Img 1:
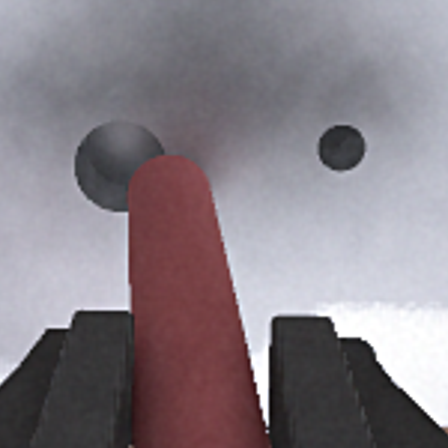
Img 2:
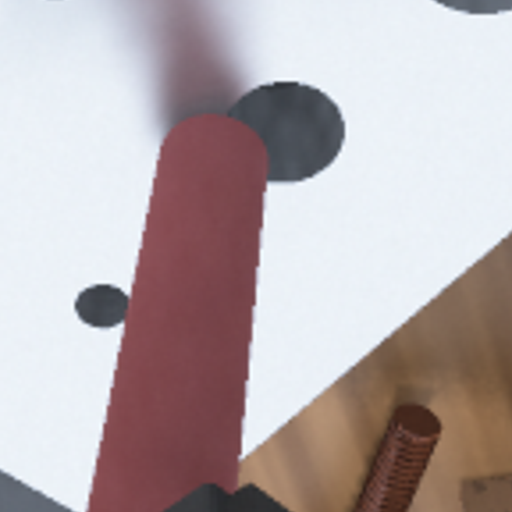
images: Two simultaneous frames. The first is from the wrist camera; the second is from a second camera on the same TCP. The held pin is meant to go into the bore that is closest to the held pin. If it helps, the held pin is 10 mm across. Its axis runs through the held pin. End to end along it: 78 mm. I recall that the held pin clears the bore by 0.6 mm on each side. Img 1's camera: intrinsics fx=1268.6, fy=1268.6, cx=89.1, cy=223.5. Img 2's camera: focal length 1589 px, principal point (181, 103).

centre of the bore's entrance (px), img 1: (120, 166)
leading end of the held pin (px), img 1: (169, 195)
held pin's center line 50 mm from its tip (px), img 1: (191, 373)
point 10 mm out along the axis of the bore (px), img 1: (114, 182)
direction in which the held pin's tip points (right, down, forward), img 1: [0.02, -0.32, 0.95]
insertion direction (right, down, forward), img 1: [0.09, -0.23, 0.97]
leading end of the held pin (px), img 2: (213, 161)
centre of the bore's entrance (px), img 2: (283, 133)
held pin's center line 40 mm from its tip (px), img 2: (166, 476)
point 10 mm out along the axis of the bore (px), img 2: (291, 198)
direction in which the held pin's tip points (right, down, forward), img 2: [0.10, -0.52, 0.85]
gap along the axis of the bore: 1.5 mm
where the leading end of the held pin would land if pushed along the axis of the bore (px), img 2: (213, 151)
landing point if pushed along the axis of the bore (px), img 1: (169, 192)
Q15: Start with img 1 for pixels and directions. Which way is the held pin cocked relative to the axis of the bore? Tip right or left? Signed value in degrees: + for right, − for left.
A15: -4
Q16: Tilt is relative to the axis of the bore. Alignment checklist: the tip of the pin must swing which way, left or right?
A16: right
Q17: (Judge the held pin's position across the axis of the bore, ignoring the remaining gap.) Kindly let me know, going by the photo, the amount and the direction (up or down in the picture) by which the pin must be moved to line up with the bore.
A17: Up, 3.1 mm
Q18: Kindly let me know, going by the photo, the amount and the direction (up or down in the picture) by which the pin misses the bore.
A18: Down, 3.1 mm
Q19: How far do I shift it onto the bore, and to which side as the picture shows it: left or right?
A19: 6.0 mm to the left
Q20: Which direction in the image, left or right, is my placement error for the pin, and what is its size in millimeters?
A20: Right, 6.0 mm
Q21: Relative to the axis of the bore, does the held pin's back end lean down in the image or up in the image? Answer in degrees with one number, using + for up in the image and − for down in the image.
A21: -5
